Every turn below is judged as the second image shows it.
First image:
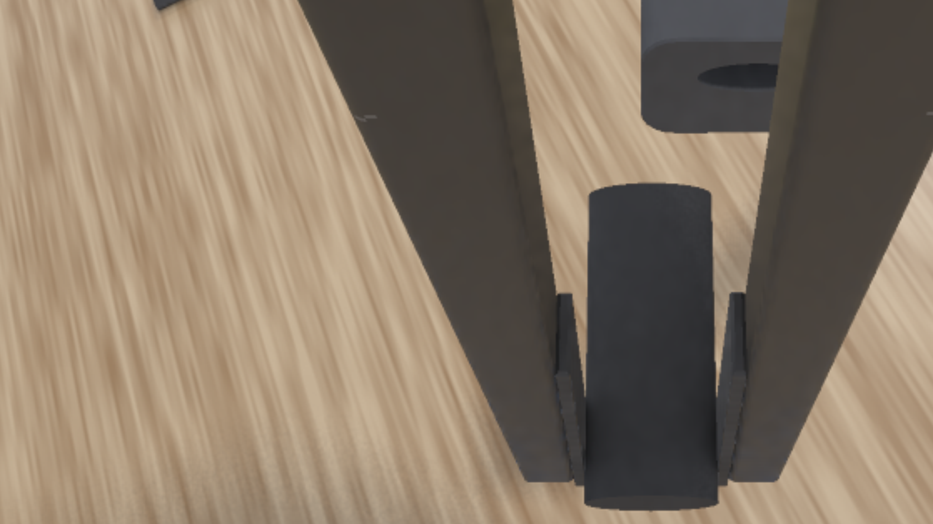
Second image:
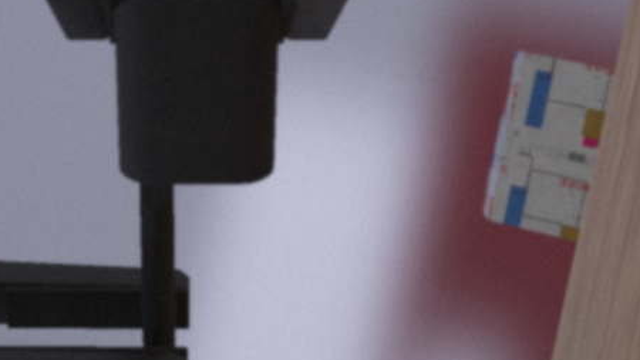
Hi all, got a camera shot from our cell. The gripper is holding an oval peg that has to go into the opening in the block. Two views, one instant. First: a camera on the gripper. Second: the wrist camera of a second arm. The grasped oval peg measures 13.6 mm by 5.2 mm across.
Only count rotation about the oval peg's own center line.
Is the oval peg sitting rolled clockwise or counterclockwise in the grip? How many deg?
0°
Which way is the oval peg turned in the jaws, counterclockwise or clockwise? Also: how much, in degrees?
0°
